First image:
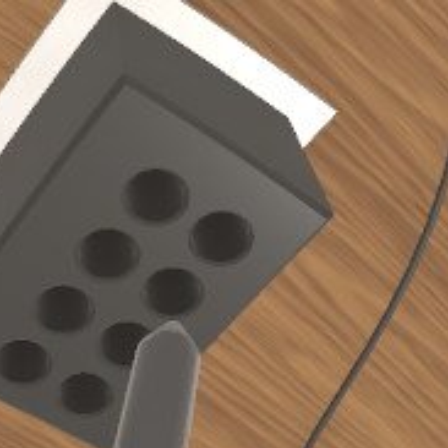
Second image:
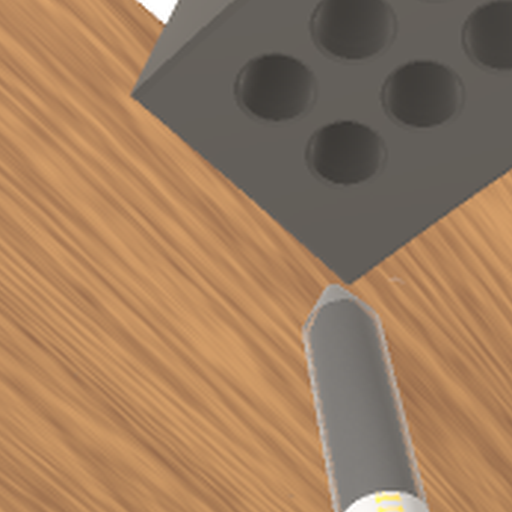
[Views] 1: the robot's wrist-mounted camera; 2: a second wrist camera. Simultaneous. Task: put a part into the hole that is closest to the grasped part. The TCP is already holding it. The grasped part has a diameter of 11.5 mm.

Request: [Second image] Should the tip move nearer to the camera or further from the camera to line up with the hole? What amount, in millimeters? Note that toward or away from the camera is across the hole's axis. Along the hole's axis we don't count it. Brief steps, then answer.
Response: The second image: tip at [333, 291], hole at [346, 155]
The first image: tip at [173, 327], hole at [155, 197]
Let g be the gap along the axis, d the offset away from the second image's camera, and s the offset to the right in the second image
s ≈ 0.2 mm
In the second image it looks 21.2 mm out along the axis: 0.44 g + 0.9 d = 21.2
In the first image it looks 24.7 mm out along the axis: 0.43 g - 0.9 d - 0.03 s = 24.7
Solving: g = 52.8 mm, d = -2.2 mm
=> 2.2 mm further
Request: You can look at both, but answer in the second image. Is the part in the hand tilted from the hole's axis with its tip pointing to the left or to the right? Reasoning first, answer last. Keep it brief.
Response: Tip at [333, 291]
30 mm back along its center line: [360, 415]
If it were straight, that would be at [322, 410]
The difference has a component of 38.3 px to the right
At about 7.44 px/mm, that's 38.3 / 7.44 = 5.1 mm
Its back end leans asin(5.1 / 30) = 10° that way, so its tip points to the left
=> left
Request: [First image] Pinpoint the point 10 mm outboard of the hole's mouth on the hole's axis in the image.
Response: [158, 216]
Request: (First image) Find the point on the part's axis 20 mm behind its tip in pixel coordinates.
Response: [162, 388]
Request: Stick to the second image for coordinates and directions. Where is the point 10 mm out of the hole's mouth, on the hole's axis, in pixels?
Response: [343, 179]
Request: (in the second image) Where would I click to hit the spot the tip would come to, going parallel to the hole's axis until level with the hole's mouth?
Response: [348, 145]
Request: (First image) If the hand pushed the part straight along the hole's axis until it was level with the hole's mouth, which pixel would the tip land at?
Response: [155, 205]
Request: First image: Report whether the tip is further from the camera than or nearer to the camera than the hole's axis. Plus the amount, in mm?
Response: 2.2 mm further
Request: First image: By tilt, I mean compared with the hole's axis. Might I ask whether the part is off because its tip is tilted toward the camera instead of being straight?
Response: No
